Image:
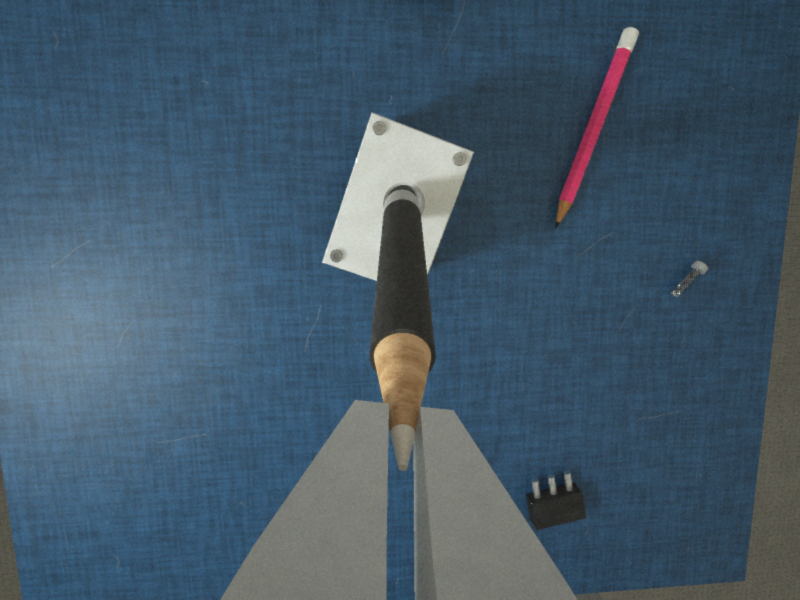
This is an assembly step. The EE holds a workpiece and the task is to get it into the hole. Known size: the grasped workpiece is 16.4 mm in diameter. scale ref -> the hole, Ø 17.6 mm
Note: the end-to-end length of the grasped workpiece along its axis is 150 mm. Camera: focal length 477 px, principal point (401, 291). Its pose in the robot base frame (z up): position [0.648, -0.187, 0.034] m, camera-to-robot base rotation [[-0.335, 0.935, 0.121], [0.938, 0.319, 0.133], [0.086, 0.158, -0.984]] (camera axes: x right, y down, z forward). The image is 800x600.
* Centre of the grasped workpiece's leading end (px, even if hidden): (402, 206)
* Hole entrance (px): (404, 203)
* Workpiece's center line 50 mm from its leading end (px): (402, 250)
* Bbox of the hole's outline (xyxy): [385, 184, 422, 222]
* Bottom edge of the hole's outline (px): (404, 222)
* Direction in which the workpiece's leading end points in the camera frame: [0.00, -0.48, 0.88]
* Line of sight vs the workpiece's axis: 18°
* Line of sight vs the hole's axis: 5°
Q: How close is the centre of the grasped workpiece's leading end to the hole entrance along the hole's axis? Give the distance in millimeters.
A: Can't tell exactly when looking along the axis: roughly 0 to 13 mm. A side view would help.
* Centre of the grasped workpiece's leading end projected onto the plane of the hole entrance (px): (401, 205)
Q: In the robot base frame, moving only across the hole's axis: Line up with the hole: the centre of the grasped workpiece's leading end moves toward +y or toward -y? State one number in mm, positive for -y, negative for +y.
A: -1.0
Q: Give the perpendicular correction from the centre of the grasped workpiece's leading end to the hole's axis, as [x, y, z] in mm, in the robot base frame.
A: [-1.4, 1.0, 0.1]
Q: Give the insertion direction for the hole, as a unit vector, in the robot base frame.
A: [-0.07, 0.00, -1.00]
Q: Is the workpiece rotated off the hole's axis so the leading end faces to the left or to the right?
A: Right
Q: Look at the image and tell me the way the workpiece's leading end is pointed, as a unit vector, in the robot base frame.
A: [-0.34, -0.04, -0.94]
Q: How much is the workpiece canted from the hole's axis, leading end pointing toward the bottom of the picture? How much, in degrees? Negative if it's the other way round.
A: -15
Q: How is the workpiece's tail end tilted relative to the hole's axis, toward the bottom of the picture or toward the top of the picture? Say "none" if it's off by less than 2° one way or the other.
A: Down
